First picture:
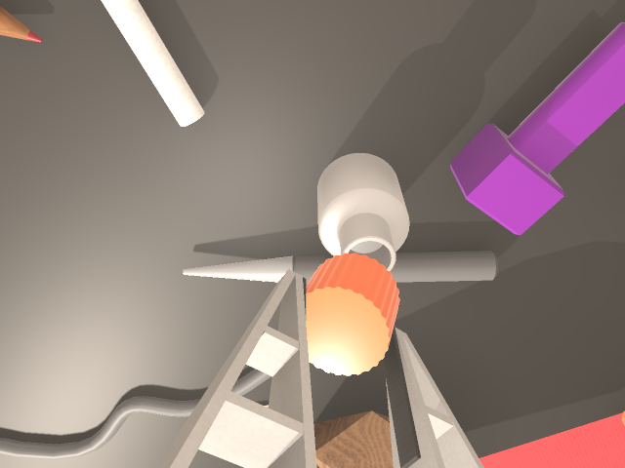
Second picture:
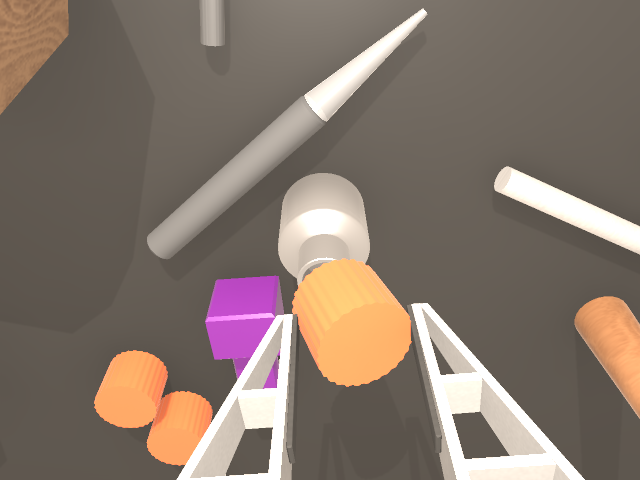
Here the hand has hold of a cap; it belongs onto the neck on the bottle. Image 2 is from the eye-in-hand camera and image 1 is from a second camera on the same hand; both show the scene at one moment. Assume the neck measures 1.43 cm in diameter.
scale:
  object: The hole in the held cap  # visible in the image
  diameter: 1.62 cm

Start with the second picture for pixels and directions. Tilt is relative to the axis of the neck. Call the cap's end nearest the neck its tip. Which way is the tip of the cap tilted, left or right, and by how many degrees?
Left, 19 degrees
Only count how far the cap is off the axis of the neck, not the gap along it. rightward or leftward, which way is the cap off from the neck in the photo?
rightward
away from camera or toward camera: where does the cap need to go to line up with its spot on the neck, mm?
away from camera, 3.9 mm
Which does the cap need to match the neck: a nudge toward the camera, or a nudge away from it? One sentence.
It needs a nudge away from the camera.
